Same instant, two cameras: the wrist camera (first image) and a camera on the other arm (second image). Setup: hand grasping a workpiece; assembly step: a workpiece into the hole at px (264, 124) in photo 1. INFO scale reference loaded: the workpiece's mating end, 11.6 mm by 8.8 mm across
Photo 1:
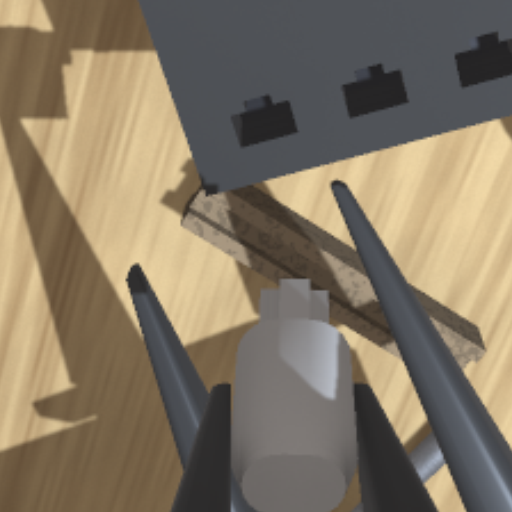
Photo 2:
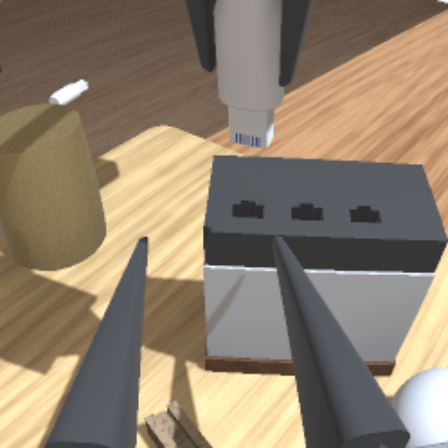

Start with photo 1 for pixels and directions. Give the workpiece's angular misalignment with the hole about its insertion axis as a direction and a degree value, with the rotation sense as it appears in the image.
clockwise 16.8 deg
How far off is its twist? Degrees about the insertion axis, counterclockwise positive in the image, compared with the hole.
-16.8
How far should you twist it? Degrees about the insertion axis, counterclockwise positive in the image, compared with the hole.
+16.8
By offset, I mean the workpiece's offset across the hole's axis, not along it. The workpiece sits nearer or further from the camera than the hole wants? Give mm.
Further, 16.1 mm.
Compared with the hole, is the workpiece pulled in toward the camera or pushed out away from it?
Pushed out
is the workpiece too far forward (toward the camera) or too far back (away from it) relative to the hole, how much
too far back, 16.1 mm
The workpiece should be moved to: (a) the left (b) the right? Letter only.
a
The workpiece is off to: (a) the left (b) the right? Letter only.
b
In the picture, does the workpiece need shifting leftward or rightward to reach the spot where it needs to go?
It needs shifting leftward.
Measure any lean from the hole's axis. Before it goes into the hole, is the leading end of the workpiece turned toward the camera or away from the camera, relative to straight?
toward
